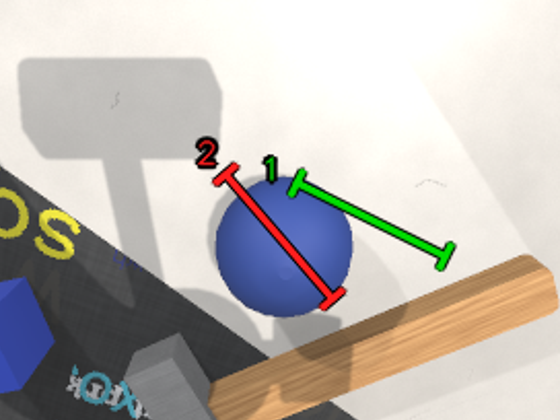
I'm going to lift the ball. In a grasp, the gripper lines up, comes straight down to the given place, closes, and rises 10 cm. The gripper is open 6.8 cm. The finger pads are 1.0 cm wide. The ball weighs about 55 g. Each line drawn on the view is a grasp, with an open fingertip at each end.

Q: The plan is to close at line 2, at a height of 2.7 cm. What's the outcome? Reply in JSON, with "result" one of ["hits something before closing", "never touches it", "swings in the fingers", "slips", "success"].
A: {"result": "success"}
